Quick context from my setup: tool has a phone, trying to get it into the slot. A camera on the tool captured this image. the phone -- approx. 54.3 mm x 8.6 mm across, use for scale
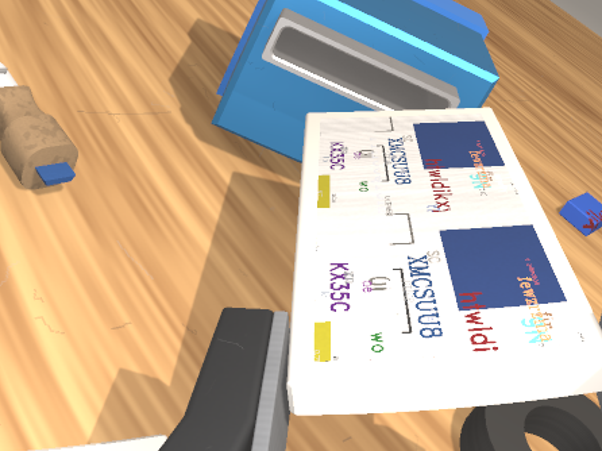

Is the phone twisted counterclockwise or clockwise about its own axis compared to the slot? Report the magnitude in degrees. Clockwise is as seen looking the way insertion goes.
counterclockwise, 27°
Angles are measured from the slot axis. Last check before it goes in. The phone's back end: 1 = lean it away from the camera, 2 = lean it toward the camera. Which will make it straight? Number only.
1
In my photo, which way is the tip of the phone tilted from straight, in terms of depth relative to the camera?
Away from the camera
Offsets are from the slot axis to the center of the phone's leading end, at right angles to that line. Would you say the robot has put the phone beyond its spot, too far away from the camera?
Yes
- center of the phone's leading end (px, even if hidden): (399, 122)
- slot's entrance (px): (362, 79)
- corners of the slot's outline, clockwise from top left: (284, 25), (451, 102), (435, 129), (270, 55)
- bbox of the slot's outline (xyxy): [270, 25, 451, 129]
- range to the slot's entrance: 21.4 cm
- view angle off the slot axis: 24°
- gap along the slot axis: 11.6 mm
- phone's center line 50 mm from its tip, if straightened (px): (409, 223)
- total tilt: 4°
